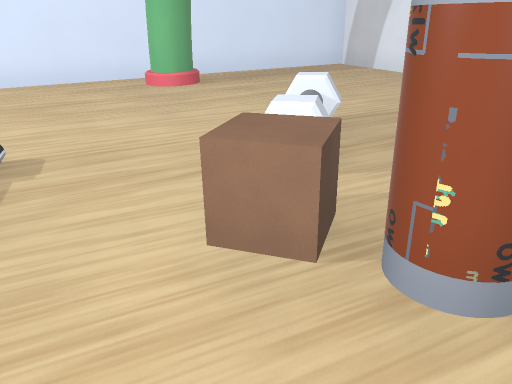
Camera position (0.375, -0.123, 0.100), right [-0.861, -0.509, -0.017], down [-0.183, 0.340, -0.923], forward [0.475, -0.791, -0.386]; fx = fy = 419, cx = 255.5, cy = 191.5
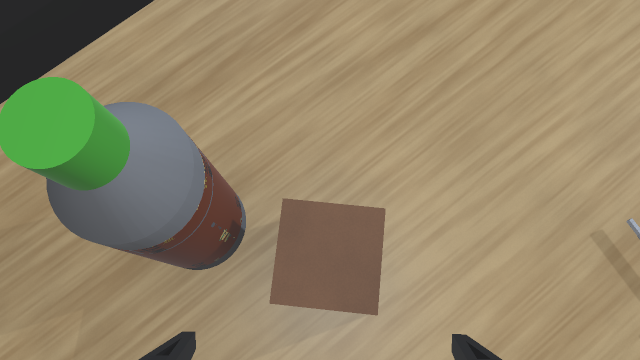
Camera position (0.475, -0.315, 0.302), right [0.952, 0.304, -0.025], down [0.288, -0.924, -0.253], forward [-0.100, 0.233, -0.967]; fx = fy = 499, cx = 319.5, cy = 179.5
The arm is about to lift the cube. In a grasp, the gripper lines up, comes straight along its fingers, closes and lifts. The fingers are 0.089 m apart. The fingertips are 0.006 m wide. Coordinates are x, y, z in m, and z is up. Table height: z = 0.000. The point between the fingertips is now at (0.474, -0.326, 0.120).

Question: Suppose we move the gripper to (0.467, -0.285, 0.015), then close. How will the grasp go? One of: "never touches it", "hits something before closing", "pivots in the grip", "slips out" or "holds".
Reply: holds

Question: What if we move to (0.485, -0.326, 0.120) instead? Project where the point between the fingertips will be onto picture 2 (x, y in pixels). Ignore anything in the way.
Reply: (353, 351)

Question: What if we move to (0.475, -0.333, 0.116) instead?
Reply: (319, 359)

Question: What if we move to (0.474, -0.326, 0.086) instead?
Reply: (324, 336)

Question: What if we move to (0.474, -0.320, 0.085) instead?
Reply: (328, 322)
